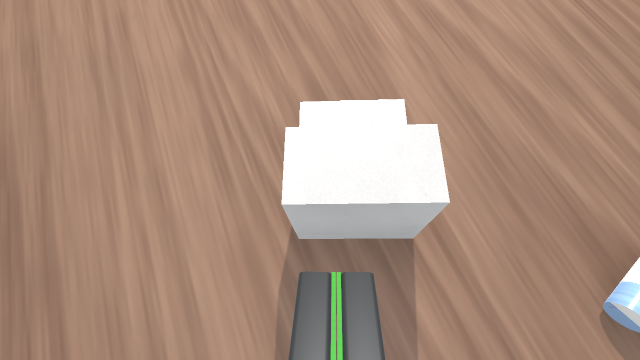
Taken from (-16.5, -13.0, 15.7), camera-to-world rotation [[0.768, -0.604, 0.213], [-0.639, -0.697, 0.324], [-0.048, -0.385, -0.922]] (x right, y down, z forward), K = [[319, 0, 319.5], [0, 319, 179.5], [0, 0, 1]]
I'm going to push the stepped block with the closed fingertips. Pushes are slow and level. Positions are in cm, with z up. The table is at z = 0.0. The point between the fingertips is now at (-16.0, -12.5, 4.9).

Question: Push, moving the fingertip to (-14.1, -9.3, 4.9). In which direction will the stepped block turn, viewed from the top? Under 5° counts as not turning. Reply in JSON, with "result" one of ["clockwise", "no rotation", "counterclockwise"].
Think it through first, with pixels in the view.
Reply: The push goes from (336, 289) to (320, 183).
In the view, it goes mostly up.
The center of mass is at (356, 175). Projected to the push's height, it's at (360, 147).
The push's line passes left of the center of mass.
Pushing up, left of the center of mass, turns it clockwise.
Answer: {"result": "clockwise"}
